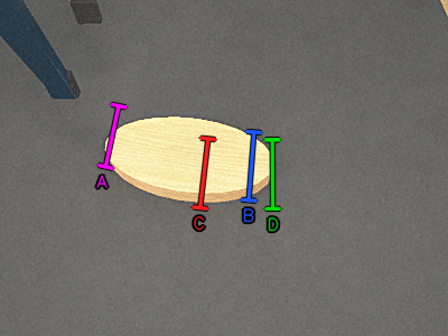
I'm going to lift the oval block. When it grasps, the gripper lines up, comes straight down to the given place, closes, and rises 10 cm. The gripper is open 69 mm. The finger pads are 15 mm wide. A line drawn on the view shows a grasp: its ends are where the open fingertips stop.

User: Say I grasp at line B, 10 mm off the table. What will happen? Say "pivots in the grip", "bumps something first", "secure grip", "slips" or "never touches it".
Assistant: secure grip
